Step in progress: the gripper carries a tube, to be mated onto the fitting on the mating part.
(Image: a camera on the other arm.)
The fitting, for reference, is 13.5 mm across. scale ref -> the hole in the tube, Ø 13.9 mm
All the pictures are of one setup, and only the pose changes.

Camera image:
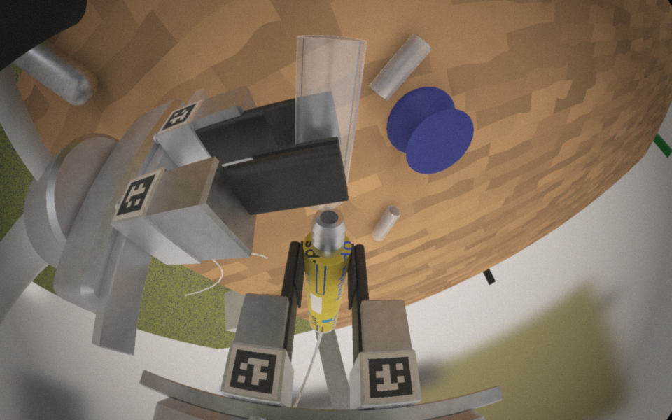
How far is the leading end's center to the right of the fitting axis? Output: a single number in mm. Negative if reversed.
-3
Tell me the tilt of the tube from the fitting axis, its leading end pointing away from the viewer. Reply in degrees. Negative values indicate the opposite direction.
-3

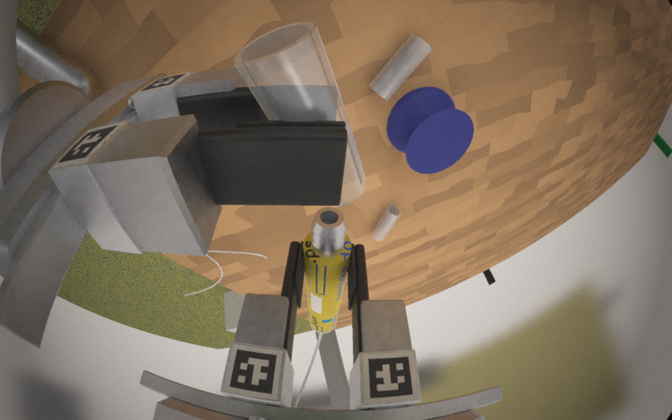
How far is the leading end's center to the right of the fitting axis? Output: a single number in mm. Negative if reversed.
3
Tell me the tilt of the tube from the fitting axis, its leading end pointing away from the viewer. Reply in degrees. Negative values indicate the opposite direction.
17
